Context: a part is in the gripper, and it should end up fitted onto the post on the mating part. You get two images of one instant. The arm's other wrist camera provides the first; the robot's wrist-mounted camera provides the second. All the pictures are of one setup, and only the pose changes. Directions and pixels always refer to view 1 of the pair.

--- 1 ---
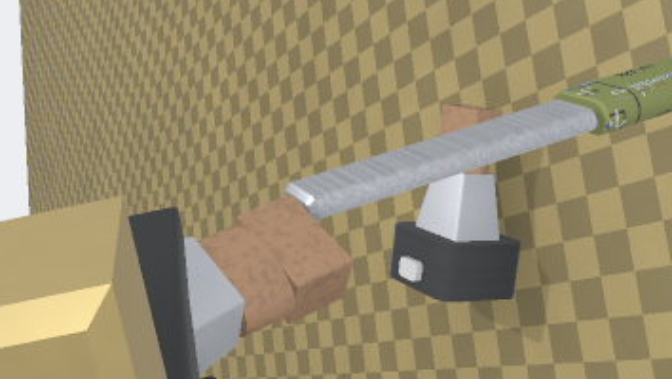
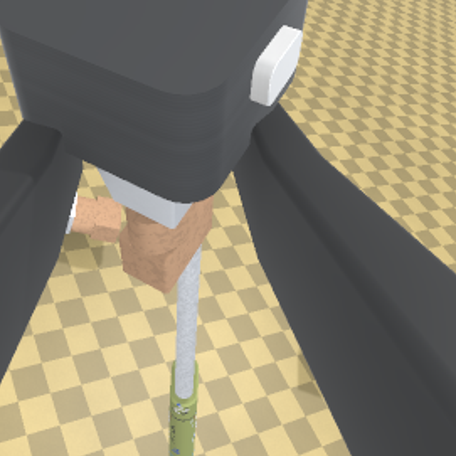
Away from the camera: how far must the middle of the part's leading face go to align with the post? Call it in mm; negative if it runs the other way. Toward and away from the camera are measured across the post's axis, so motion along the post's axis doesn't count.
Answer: +7
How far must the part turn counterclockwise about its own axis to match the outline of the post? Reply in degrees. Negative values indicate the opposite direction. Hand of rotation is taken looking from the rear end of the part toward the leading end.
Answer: +26
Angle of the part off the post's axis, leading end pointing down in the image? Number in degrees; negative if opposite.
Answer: -5
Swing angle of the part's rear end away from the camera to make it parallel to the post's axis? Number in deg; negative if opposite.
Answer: +8
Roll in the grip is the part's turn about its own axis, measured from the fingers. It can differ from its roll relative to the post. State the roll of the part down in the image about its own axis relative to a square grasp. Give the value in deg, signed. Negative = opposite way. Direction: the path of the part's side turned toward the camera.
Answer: +32
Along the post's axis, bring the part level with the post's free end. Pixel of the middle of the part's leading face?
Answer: (325, 241)
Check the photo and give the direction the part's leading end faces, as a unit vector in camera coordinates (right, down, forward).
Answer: [0.87, -0.34, 0.37]
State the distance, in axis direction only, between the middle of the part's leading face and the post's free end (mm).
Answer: 2 mm

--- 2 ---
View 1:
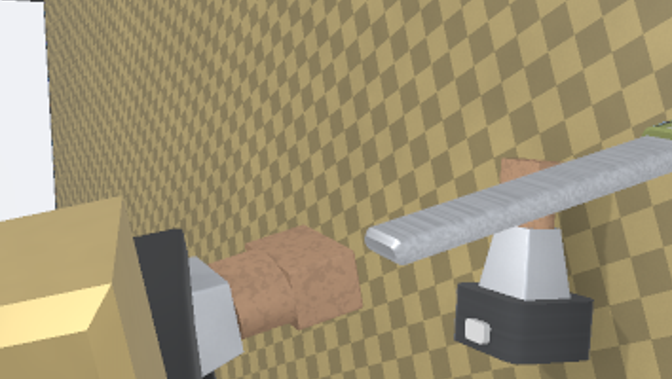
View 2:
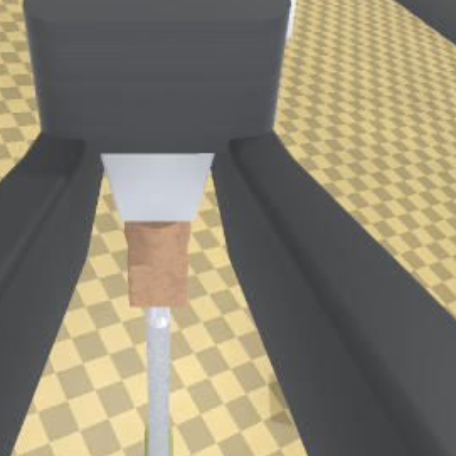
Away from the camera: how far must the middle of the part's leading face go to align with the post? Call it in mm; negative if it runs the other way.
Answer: 0
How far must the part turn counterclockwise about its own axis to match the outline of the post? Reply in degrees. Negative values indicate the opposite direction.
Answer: 0
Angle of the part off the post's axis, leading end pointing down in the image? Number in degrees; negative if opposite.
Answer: 0
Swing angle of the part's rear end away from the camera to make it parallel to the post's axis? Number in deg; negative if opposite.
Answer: 0
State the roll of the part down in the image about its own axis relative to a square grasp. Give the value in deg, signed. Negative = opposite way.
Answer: 0
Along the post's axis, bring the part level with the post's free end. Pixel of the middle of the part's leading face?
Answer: (379, 248)
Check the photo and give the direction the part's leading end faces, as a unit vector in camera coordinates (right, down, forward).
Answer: [0.93, -0.28, 0.23]
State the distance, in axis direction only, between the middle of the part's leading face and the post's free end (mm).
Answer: 9 mm

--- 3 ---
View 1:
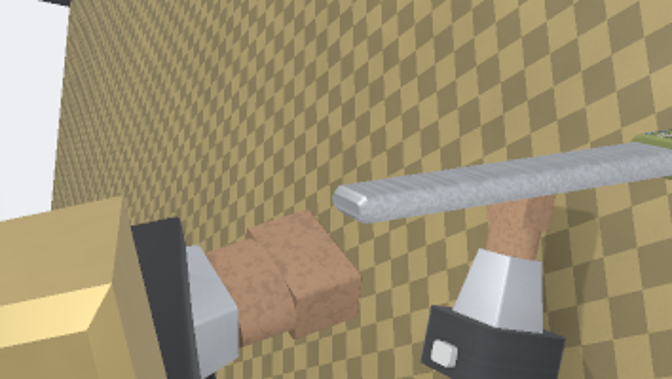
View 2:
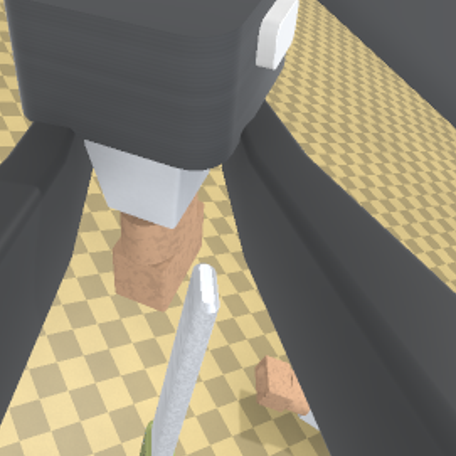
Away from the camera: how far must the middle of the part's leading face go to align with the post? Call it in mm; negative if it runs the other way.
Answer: -4
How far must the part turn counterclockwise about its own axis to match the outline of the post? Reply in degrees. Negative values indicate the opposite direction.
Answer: +26
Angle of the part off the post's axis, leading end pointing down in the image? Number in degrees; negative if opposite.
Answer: -9
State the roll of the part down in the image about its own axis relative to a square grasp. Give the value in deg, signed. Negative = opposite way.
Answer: +26
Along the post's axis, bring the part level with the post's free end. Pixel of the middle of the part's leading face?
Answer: (346, 259)
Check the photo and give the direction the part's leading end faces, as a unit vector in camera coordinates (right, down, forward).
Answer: [0.93, -0.28, 0.23]
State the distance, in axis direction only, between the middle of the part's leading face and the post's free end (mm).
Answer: 3 mm

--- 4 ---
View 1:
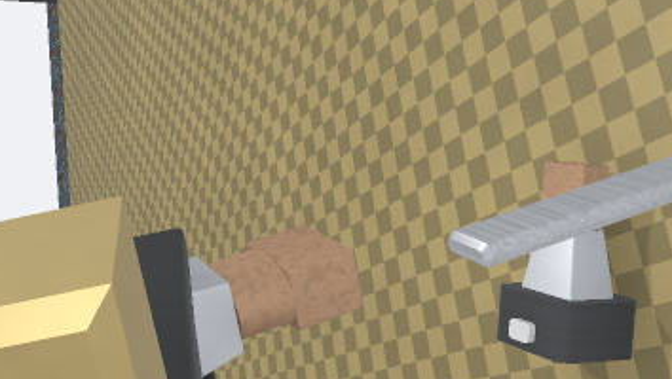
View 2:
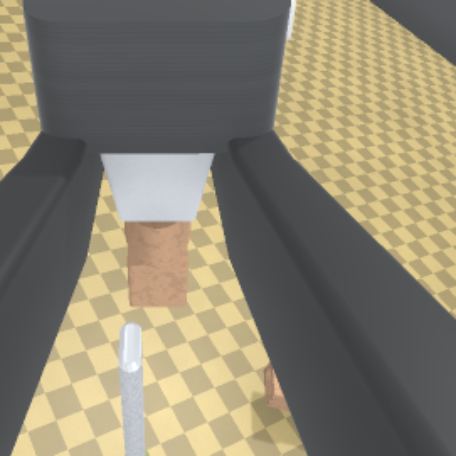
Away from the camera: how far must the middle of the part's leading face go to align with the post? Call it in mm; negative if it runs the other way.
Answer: +4
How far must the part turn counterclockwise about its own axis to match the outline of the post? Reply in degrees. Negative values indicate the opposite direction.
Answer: 0
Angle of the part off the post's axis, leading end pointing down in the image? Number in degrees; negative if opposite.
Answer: 0
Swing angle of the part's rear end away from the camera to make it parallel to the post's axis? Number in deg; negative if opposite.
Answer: 0
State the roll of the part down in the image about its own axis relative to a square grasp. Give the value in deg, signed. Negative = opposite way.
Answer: 0
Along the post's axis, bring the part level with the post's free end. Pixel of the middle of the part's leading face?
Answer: (463, 219)
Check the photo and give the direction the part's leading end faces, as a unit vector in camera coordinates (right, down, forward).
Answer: [0.93, -0.28, 0.23]
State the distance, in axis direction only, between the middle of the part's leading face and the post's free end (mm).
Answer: 27 mm
